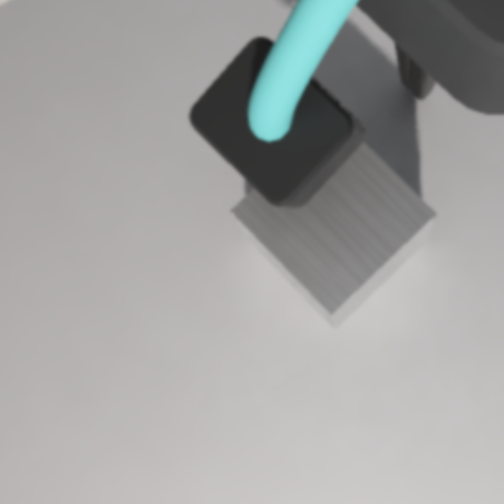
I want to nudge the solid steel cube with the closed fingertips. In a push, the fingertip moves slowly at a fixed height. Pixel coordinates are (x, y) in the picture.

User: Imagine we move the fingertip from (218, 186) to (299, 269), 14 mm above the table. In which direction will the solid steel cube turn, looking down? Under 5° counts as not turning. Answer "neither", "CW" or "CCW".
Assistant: CCW
